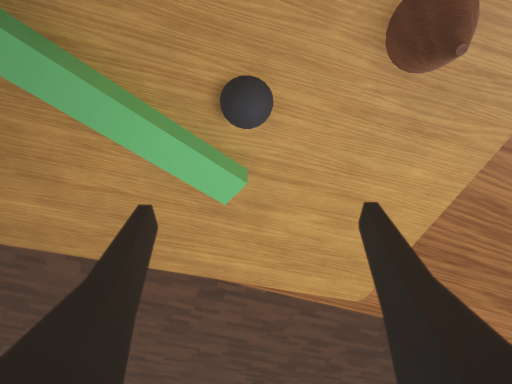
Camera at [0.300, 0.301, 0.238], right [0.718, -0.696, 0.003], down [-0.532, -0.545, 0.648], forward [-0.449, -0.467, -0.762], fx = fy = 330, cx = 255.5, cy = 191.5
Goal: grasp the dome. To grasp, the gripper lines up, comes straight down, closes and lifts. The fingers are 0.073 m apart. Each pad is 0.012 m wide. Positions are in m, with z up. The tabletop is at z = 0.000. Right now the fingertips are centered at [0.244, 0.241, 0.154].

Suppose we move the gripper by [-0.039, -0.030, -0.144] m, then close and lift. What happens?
It slips out as the fingers close.
